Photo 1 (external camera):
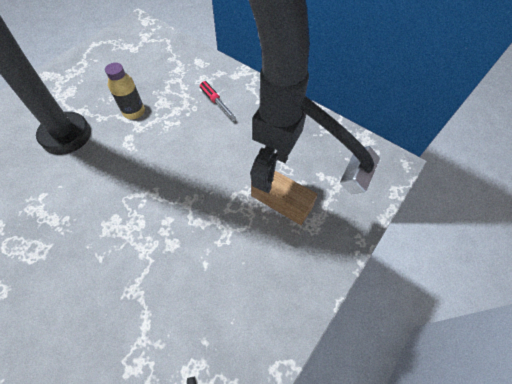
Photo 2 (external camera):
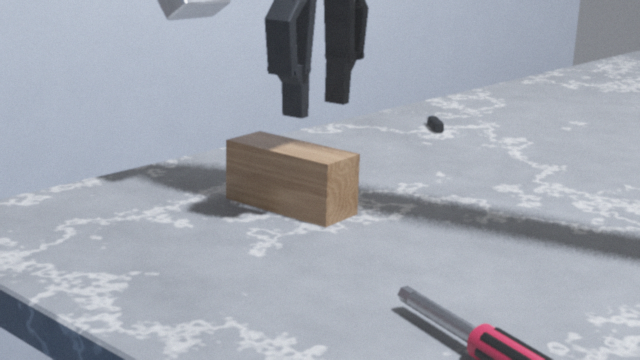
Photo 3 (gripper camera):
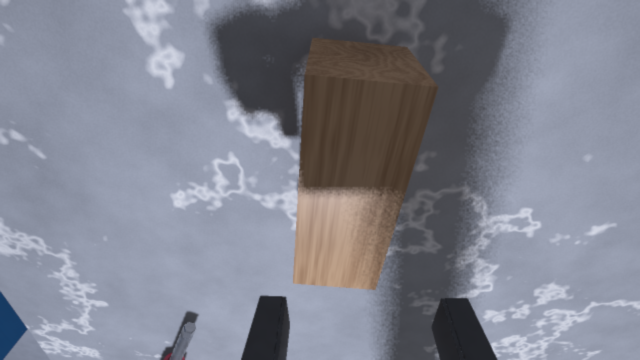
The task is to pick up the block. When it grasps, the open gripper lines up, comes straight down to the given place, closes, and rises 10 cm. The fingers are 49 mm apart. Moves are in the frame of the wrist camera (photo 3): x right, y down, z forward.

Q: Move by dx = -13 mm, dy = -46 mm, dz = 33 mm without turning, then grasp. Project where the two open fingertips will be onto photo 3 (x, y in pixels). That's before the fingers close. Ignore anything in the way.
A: (265, 175) and (377, 175)

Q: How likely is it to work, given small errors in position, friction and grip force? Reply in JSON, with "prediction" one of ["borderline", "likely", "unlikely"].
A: {"prediction": "unlikely"}

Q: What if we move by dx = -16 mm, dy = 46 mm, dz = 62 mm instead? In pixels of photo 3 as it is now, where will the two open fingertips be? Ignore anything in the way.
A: (270, 348) and (362, 350)

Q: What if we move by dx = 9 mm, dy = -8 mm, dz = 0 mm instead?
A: (314, 287) and (462, 289)
